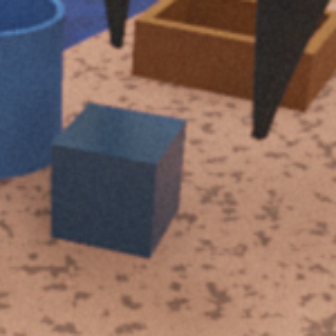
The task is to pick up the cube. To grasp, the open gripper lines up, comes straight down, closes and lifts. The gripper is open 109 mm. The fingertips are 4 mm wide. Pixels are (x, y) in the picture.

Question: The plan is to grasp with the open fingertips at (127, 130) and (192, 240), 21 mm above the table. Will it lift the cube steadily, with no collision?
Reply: No
